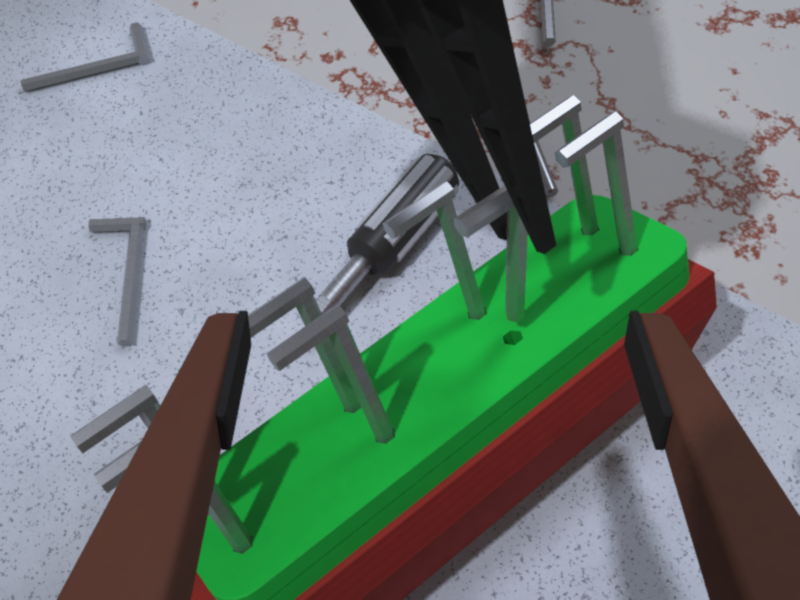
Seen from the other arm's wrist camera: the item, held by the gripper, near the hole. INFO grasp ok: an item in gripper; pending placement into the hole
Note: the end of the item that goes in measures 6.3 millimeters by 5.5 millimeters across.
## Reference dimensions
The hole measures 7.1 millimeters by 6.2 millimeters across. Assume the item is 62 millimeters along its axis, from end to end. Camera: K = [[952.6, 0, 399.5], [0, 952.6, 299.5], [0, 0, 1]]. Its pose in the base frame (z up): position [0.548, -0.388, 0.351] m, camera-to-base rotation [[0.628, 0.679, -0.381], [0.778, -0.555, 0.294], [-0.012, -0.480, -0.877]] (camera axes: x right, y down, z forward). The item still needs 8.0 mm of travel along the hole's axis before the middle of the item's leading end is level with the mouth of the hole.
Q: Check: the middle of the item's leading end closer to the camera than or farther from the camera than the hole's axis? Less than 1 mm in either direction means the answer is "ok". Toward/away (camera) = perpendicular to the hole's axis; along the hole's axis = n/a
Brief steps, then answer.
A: Tip at (514, 315), hole at (512, 337)
Gap along the axis ≈ 8.0 mm
Pushed straight in, it lands at (519, 332)
Its miss has a component of 3.1 px farther from the camera
Scale that way ≈ 2.14 px/mm
Offset = 3.1 / 2.14 = 1.4 mm
=> farther
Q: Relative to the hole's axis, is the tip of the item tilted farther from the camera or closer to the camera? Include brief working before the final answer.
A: Tip at (514, 315)
30 mm back along its center line: (516, 256)
If it were straight, that would be at (495, 245)
The difference has a component of 13.4 px closer to the camera
At about 2.12 px/mm, that's 13.4 / 2.12 = 6.3 mm
Its rear end leans asin(6.3 / 30) = 12° that way, so its tip points farther from the camera
=> farther
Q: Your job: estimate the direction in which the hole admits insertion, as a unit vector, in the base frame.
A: [0.41, 0.00, -0.91]
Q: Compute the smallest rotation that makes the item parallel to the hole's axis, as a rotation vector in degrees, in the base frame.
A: [2, -15, 1]
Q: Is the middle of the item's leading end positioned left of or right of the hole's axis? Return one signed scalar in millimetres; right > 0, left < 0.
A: 2.5
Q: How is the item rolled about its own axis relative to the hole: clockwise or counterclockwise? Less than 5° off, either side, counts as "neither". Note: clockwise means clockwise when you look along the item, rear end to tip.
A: neither
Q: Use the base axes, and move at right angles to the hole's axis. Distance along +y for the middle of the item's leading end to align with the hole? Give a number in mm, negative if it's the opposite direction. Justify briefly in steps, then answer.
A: Move right ≈ -2.5 mm, along [0.47, 0.86, 0.21]
Move farther from the camera ≈ -1.4 mm, along [-0.79, 0.51, -0.35]
y: -2.5 × 0.86 + -1.4 × 0.51 = -2.9 mm
=> -2.9
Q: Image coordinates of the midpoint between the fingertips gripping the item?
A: (526, 241)
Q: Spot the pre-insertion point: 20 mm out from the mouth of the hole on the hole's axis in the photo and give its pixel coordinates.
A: (500, 293)
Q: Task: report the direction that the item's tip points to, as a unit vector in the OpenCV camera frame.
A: [0.08, 0.60, 0.80]
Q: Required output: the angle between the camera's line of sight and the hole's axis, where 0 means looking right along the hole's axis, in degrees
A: 46°
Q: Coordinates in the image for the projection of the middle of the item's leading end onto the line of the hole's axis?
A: (508, 320)
